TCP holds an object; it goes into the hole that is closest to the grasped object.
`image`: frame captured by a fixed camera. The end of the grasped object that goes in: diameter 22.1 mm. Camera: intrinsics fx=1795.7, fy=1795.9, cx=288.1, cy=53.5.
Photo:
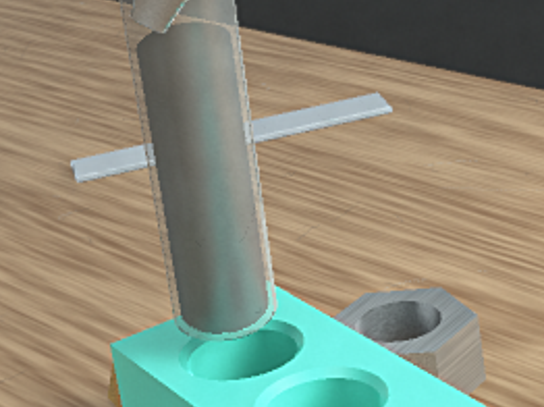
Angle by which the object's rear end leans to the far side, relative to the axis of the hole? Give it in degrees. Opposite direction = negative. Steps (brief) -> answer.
Tip at (225, 313)
50 mm back along its center line: (193, 105)
If it were straight, that would be at (187, 93)
The difference has a component of 10.7 px to the near side
At about 1.62 px/mm, that's 10.7 / 1.62 = 6.6 mm
Its rear end leans asin(6.6 / 50) = 8° that way, so its tip points to the far side
So: -8
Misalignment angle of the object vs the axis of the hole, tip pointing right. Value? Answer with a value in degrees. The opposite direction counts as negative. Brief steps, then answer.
Tip at (225, 313)
50 mm back along its center line: (193, 105)
If it were straight, that would be at (187, 93)
The difference has a component of 4.2 px right
At about 4.97 px/mm, that's 4.2 / 4.97 = 0.8 mm
Its rear end leans asin(0.8 / 50) = 1° that way, so its tip points left
So: -1
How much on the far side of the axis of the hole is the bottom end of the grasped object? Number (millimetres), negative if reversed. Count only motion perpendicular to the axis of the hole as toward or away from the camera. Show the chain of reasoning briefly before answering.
Tip at (225, 313), hole at (241, 348)
Gap along the axis ≈ 6.0 mm
Pushed straight in, it lands at (230, 338)
Its miss has a component of 11.5 px to the far side
Scale that way ≈ 2.16 px/mm
Offset = 11.5 / 2.16 = 5.3 mm
So: 5.3
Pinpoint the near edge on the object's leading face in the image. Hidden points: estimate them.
(230, 340)
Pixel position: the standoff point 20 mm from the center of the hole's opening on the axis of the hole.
(226, 262)
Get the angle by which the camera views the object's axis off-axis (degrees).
57
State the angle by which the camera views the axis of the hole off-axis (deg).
63
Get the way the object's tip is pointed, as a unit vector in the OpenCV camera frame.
[0.12, 0.89, 0.43]
